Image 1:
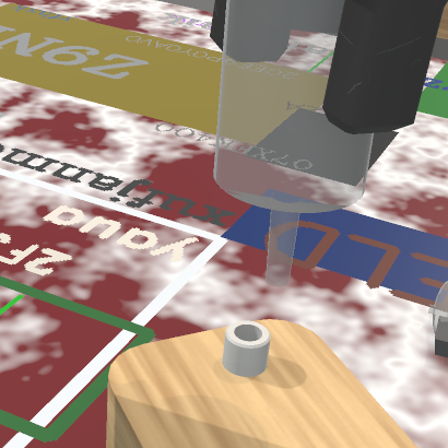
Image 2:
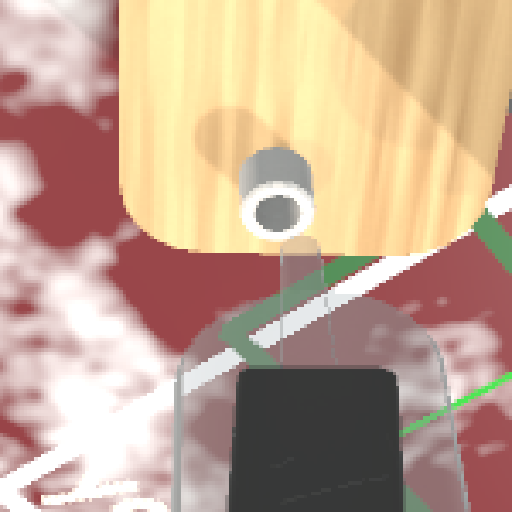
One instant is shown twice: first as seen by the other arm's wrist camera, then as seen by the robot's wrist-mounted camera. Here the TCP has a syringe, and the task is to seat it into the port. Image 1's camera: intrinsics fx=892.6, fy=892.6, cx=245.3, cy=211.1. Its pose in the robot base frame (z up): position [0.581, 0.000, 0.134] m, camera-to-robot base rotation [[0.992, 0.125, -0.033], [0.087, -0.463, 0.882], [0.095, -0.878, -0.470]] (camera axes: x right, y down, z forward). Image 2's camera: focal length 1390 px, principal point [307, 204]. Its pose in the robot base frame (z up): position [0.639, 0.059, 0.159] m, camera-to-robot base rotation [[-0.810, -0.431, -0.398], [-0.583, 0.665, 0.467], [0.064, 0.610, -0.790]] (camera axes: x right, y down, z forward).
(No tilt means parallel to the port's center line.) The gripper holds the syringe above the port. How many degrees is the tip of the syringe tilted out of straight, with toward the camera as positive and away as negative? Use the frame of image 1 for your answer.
+2°
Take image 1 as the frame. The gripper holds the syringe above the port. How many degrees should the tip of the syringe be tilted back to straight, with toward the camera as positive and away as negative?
-2°
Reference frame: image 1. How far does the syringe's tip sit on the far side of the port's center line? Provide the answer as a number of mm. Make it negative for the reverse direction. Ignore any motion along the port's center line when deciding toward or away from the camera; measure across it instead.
-8.0
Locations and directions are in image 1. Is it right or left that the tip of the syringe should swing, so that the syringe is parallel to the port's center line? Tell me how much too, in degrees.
1° left
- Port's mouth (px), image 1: [248, 332]
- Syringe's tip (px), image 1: [277, 280]
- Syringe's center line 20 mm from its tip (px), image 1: [290, 170]
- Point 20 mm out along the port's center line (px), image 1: [259, 238]
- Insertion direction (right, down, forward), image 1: [-0.10, 0.88, 0.47]
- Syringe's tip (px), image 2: [300, 249]
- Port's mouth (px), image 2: [278, 213]
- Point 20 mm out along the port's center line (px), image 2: [287, 336]
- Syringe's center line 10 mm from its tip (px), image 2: [305, 320]
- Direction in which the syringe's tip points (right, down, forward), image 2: [-0.05, -0.64, 0.77]
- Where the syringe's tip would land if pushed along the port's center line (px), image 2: [290, 149]
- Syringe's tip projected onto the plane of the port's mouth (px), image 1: [266, 362]
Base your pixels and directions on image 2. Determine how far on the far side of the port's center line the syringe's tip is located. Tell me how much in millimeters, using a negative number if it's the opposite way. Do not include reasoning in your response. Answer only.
-8.7
